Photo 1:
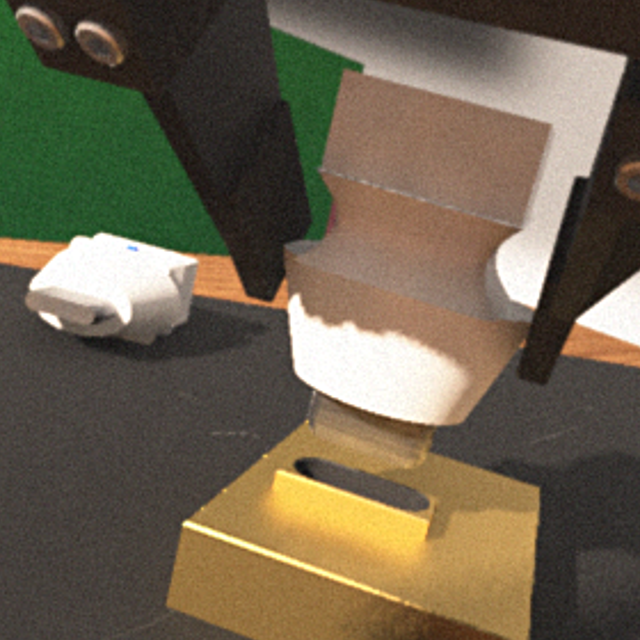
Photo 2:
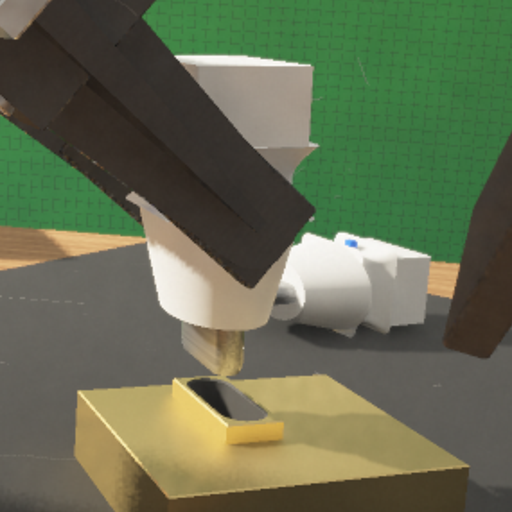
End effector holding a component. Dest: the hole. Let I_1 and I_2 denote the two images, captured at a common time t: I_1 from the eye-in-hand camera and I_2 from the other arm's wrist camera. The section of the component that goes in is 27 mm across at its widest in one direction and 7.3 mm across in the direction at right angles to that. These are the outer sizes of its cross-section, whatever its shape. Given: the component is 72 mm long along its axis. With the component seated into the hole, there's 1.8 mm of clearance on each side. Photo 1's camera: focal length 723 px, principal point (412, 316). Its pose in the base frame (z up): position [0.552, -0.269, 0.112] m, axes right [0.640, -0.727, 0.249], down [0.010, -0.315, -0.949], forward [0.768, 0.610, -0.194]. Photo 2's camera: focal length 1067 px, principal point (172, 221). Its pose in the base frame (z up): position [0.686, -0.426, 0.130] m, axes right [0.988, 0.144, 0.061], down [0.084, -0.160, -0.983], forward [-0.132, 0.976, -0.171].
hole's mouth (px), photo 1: (361, 483)
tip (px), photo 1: (364, 446)
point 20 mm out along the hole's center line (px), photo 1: (383, 398)
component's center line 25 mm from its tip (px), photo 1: (394, 337)
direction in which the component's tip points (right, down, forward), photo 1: [-0.26, 0.94, 0.24]
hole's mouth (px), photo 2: (225, 398)
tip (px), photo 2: (210, 359)
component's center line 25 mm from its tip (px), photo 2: (214, 259)
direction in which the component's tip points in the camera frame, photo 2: [-0.03, 0.98, 0.20]
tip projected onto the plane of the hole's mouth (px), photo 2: (208, 398)
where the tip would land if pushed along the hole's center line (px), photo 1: (353, 490)

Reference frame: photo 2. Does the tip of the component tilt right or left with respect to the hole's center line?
right

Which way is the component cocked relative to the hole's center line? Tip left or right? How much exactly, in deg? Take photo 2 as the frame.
2 degrees right

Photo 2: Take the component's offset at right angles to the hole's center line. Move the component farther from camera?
Yes

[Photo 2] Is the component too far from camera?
No

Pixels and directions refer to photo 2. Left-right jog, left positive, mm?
-4.3 mm

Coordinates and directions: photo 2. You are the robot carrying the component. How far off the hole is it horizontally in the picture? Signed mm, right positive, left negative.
-4.3 mm

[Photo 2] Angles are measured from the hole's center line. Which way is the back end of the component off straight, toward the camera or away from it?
Toward the camera, by 2°.

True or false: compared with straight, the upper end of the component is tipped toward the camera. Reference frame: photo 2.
True

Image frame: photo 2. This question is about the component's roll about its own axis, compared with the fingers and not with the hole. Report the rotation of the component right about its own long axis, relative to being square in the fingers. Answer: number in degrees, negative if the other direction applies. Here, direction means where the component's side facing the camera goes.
0

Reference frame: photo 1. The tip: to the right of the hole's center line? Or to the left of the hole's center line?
left

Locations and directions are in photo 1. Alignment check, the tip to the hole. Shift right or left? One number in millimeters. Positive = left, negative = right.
-1.3
